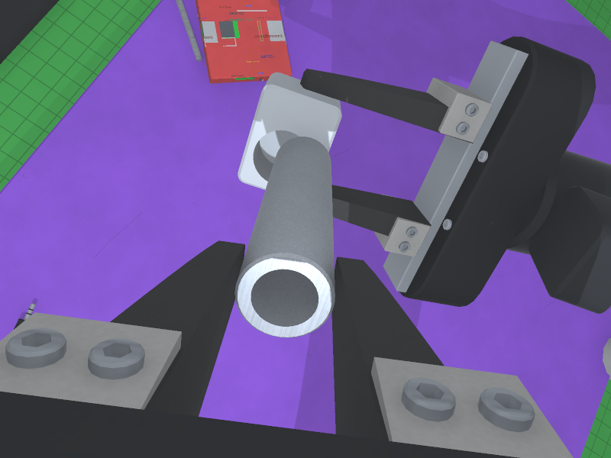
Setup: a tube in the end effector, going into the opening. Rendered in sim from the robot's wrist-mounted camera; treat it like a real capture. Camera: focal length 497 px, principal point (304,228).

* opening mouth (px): (281,158)
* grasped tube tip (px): (303,164)
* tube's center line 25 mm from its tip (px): (299,187)
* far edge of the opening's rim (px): (277,184)
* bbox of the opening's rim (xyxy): [253, 130, 310, 185]
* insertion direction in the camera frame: [0.03, -0.44, 0.90]
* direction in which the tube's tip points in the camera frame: [0.04, -0.43, 0.90]
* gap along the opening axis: 2 mm
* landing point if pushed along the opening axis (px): (303,162)
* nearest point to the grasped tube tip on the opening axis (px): (281,160)
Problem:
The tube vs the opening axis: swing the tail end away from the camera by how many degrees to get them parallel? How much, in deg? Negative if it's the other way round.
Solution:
1
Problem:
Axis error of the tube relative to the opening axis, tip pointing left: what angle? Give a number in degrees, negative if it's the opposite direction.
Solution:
0
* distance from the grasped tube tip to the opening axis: 8 mm
